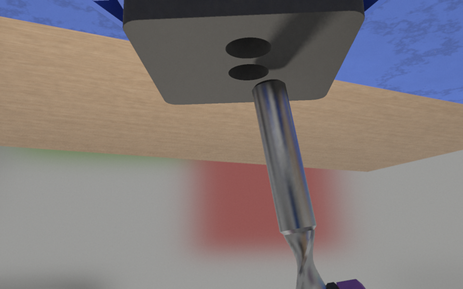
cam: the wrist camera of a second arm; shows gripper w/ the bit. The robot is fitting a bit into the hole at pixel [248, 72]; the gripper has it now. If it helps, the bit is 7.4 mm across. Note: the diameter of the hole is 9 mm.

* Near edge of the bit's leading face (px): [268, 79]
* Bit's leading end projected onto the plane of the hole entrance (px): [267, 70]
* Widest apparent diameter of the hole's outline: 40 px
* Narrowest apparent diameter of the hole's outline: 16 px
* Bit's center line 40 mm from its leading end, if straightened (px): [276, 278]
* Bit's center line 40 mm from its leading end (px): [307, 274]

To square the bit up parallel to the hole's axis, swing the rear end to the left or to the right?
Left

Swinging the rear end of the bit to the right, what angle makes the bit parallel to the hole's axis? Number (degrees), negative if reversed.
-9

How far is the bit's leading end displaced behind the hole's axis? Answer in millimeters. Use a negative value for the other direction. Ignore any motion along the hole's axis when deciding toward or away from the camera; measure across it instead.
-0.7

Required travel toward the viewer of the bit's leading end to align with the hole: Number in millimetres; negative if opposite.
-0.7
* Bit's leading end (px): [267, 84]
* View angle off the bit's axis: 69°
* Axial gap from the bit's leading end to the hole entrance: 3.4 mm
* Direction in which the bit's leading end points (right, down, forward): [-0.17, -0.96, 0.24]
